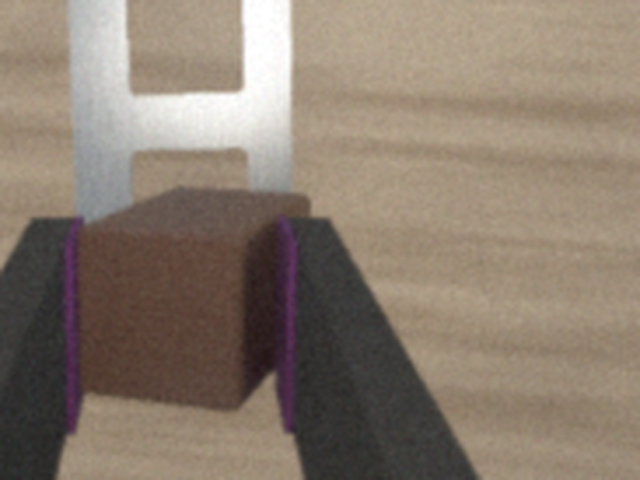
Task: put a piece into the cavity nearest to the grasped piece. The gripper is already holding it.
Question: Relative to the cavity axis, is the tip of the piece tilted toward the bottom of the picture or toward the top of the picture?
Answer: Up
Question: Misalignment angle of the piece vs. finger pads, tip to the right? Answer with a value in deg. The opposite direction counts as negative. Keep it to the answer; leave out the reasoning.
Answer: +20
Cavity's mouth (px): (190, 207)
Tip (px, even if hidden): (240, 259)
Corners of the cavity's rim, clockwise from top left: (130, 150), (248, 147), (250, 264), (134, 266)
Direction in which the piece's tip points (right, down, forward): [0.32, -0.13, 0.94]
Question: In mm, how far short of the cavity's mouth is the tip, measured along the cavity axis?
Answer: Can't tell exactly from nearly end-on: roughly 36 to 58 mm. A look from the side would help.
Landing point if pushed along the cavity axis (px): (244, 217)
